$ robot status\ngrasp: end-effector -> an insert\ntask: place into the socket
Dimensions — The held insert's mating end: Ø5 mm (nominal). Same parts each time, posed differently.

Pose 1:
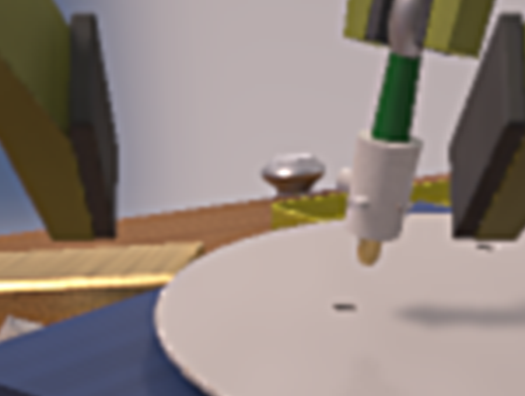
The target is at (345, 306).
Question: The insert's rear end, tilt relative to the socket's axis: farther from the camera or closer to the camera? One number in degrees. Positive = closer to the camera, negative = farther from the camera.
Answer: 4
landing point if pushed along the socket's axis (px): (362, 314)
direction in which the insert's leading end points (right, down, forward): [-0.12, 0.86, 0.50]

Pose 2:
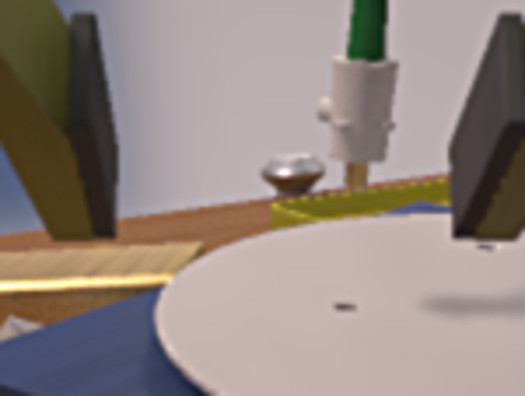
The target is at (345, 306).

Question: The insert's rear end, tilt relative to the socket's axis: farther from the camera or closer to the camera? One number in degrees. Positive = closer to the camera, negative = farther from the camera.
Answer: 0
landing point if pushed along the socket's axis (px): (345, 306)
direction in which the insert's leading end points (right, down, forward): [-0.03, 0.90, 0.44]

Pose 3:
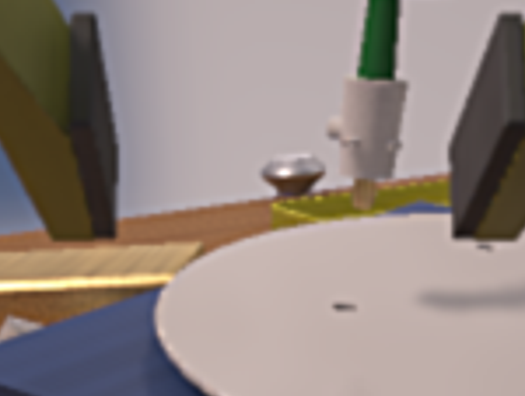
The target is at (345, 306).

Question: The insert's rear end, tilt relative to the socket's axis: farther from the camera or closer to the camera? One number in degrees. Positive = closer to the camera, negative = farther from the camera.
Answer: -3
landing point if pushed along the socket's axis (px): (354, 302)
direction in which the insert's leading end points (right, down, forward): [-0.06, 0.92, 0.40]

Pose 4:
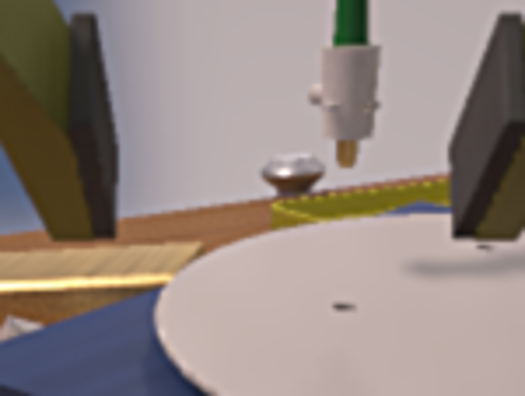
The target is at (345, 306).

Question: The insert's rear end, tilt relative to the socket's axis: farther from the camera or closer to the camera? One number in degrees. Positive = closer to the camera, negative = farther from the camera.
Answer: -2
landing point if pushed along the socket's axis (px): (338, 271)
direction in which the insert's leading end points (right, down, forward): [0.01, 0.91, 0.41]

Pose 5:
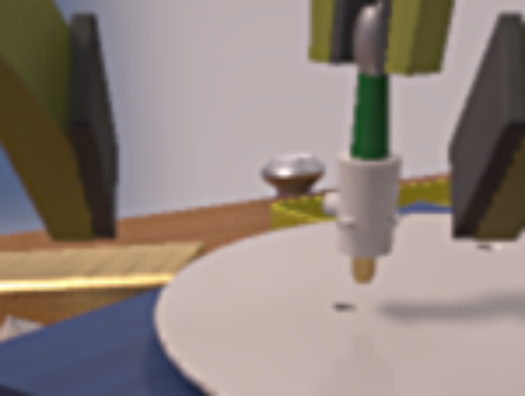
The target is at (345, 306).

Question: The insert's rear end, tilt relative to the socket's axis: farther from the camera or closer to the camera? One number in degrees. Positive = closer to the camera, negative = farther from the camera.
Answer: 1
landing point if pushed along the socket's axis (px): (360, 311)
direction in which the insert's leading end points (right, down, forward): [0.00, 0.89, 0.45]

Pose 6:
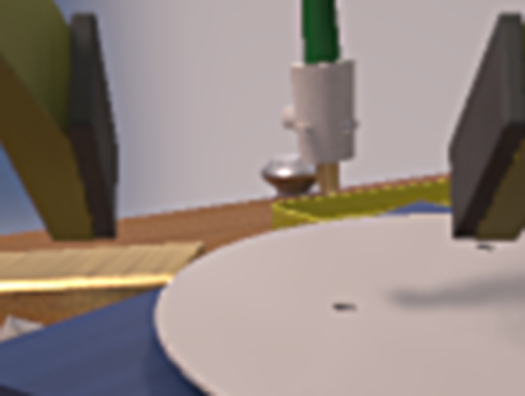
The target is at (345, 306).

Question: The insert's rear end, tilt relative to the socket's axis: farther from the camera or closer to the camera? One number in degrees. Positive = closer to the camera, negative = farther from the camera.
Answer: -4
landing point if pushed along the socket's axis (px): (321, 301)
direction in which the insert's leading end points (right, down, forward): [0.09, 0.92, 0.37]

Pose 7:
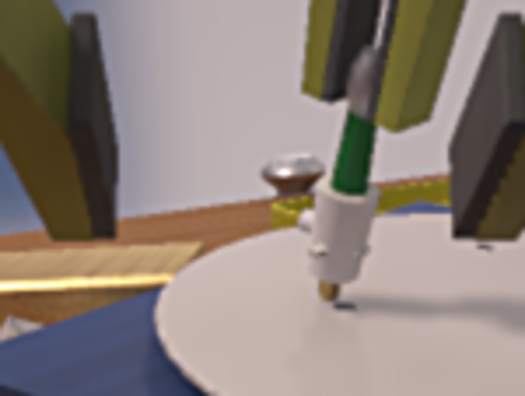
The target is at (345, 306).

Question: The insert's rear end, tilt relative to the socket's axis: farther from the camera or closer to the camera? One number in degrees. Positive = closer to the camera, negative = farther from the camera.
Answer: 12
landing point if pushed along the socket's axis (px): (327, 300)
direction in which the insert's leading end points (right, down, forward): [-0.12, 0.77, 0.62]

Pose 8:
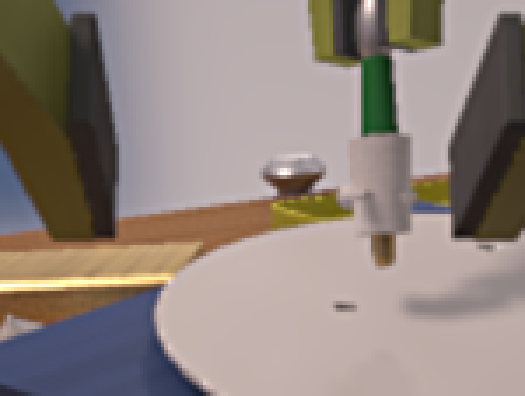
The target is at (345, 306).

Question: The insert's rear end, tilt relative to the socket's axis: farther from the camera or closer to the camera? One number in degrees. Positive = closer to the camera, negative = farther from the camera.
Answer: -18
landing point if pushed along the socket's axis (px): (379, 314)
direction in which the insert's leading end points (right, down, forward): [0.05, 0.99, 0.12]
